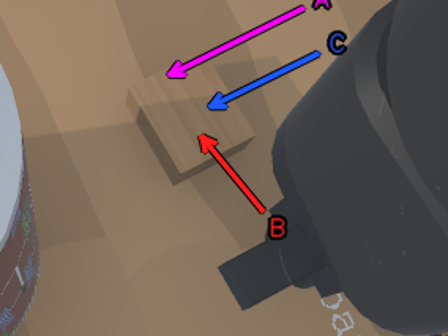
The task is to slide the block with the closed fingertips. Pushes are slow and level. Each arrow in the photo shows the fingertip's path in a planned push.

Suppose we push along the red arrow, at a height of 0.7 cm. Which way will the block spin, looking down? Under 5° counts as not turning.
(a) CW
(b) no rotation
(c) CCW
b
